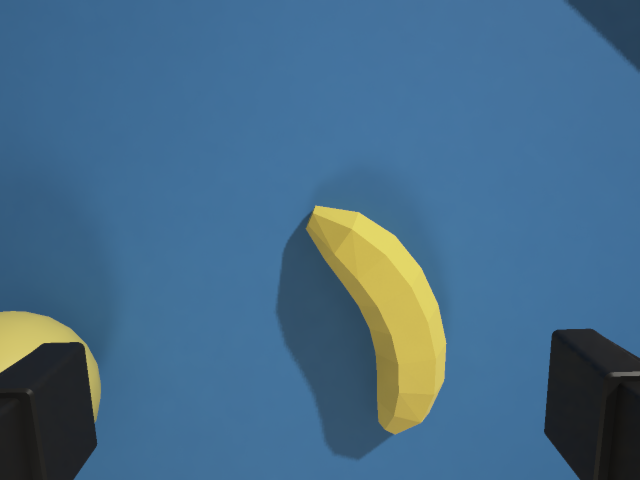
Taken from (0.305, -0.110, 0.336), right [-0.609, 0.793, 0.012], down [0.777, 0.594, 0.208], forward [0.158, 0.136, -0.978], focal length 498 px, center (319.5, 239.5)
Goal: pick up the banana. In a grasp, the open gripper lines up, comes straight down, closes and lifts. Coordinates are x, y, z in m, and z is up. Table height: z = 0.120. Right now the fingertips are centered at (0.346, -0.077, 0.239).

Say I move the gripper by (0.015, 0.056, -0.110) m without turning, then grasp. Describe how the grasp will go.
It's held firmly, and lifts cleanly.
